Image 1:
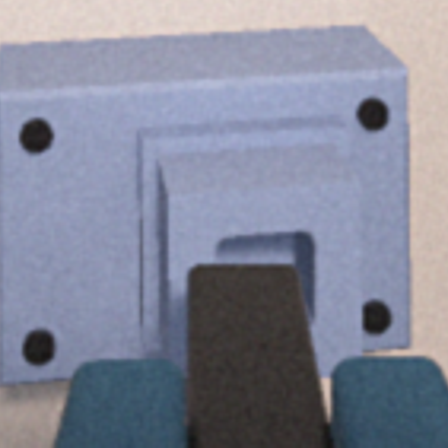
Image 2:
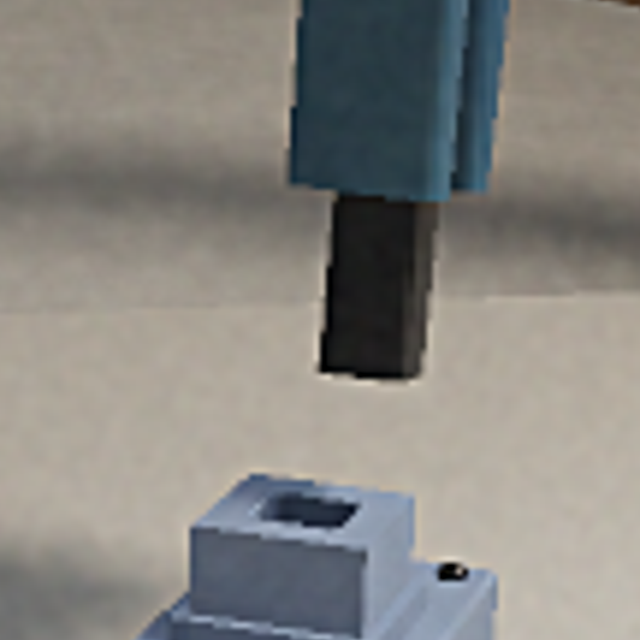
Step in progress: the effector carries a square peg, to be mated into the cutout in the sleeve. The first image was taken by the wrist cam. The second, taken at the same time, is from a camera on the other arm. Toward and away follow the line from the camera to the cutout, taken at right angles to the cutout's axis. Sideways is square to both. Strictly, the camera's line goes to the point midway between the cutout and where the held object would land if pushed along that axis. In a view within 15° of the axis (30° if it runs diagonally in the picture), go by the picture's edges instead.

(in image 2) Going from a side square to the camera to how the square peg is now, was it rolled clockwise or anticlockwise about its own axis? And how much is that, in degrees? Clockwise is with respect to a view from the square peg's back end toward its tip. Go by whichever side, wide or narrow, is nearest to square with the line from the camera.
Unclear from this view: probably between 28° clockwise and 3° anticlockwise. I'd look again from closer, or from another side.
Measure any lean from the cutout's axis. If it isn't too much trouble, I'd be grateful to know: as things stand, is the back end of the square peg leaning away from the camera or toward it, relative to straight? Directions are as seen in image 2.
Away
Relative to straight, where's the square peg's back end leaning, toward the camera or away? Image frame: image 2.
It's leaning away from the camera.
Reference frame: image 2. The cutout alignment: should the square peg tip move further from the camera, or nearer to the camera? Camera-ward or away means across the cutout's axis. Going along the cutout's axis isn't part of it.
Nearer
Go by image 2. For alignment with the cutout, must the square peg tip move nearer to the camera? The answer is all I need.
Yes
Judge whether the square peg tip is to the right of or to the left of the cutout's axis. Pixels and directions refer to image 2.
Right
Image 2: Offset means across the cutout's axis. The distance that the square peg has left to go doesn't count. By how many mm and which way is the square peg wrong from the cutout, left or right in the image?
7.6 mm right
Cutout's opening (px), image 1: (266, 286)
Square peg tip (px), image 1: (243, 320)
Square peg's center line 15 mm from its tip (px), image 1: (252, 411)
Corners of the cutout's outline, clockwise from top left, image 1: (216, 240), (314, 232), (315, 331), (217, 340)
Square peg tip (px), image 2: (370, 373)
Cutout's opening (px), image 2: (306, 509)
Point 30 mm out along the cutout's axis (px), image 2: (315, 285)
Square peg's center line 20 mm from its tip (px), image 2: (385, 219)
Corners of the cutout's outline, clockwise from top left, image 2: (248, 517), (277, 490), (363, 502), (336, 529)
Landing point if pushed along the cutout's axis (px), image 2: (364, 502)
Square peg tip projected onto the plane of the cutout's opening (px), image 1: (215, 238)
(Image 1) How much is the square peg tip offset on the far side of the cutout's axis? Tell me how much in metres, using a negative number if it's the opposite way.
-0.0078
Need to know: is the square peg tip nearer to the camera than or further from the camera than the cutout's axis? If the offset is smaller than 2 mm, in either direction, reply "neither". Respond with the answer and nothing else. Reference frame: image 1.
Nearer
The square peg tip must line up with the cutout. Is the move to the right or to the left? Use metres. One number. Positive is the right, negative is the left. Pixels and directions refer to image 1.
0.0036
